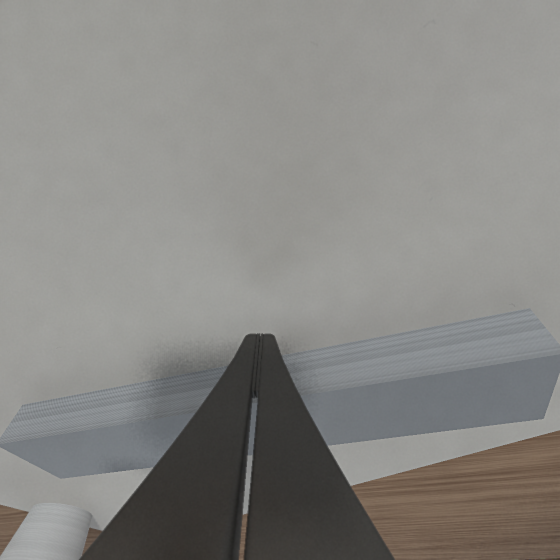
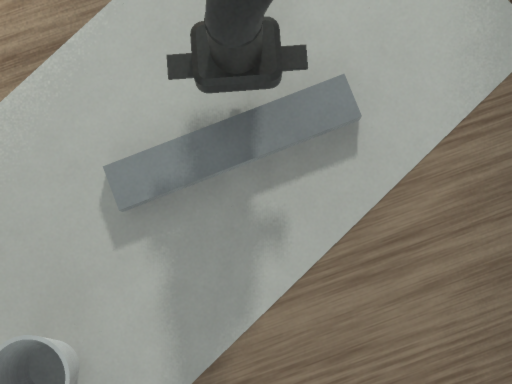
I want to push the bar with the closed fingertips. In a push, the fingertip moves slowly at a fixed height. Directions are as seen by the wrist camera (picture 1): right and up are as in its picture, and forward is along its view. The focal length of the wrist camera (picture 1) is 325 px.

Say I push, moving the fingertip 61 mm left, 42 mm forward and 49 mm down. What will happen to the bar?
It slides, and turns counterclockwise by about 10° (seen from above).

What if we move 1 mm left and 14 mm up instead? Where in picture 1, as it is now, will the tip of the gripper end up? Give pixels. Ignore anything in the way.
[258, 295]

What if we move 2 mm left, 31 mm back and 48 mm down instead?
[246, 556]
